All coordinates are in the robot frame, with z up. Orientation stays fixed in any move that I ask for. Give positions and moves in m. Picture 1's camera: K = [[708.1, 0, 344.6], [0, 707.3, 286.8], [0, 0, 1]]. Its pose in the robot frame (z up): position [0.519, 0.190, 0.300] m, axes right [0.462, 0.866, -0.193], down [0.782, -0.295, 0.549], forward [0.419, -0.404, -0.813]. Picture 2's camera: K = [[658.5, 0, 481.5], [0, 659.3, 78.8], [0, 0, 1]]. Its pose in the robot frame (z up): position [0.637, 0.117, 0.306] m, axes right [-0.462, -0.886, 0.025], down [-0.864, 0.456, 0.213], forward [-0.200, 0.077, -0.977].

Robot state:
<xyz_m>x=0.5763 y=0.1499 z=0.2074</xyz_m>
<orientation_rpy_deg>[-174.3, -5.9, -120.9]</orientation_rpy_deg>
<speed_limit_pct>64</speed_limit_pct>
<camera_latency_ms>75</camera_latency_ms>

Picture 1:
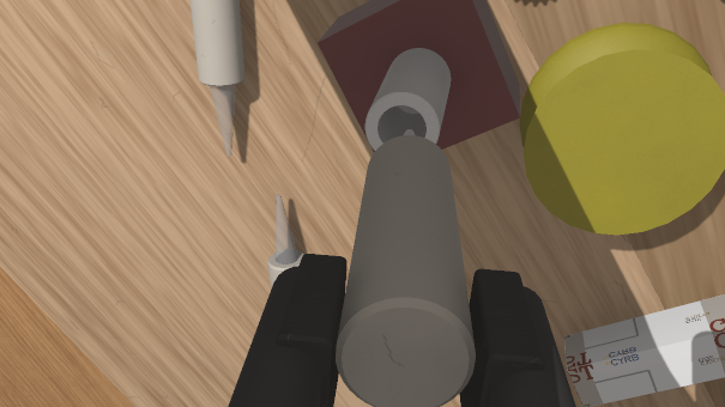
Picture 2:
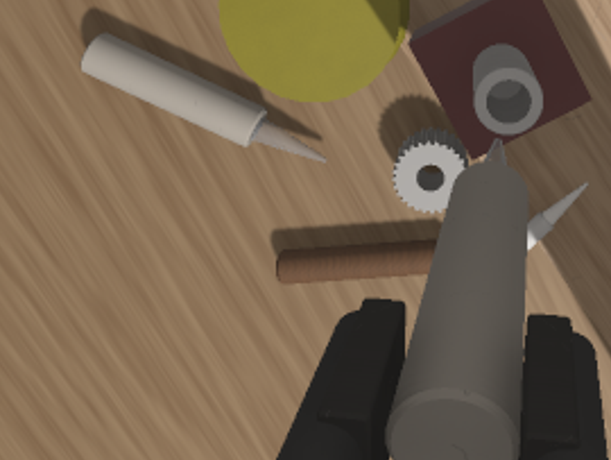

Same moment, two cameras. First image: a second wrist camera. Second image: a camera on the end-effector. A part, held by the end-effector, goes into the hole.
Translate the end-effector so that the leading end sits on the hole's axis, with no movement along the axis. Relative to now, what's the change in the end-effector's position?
x=0.0043 y=-0.0074 z=0.0000

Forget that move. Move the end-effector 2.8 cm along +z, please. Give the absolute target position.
x=0.5763 y=0.1499 z=0.2354
